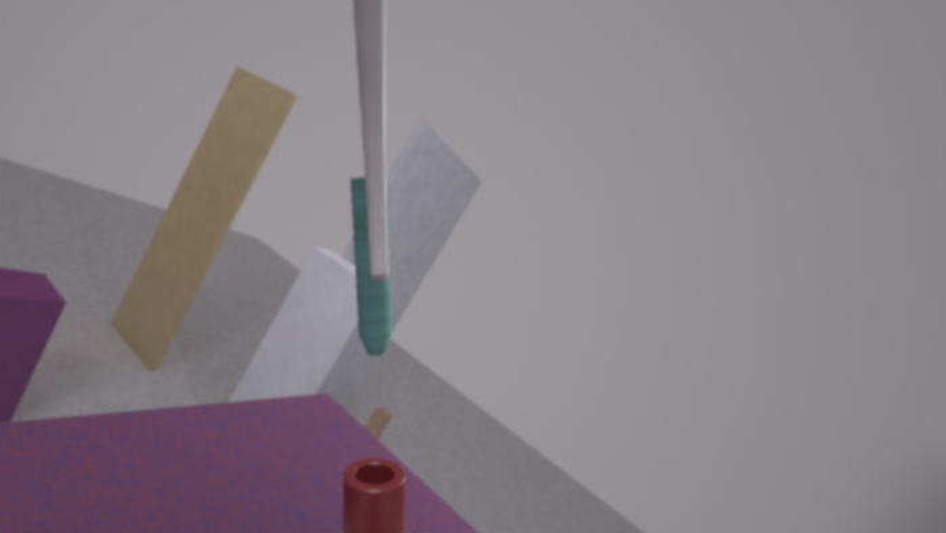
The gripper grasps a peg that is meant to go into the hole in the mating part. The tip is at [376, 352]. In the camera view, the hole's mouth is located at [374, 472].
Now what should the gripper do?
Swing the peg's rear end 3° to the right and 5° further from the camera, pivoting on its tip. Shift the peg 1.85 cm nearer to the camera. Then guide it straight in.
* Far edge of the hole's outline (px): [374, 462]
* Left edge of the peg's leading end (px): [367, 353]
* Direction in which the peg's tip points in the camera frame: [0.05, 0.97, 0.24]
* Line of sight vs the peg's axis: 68°
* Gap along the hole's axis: 2.28 cm
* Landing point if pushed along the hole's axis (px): [375, 435]
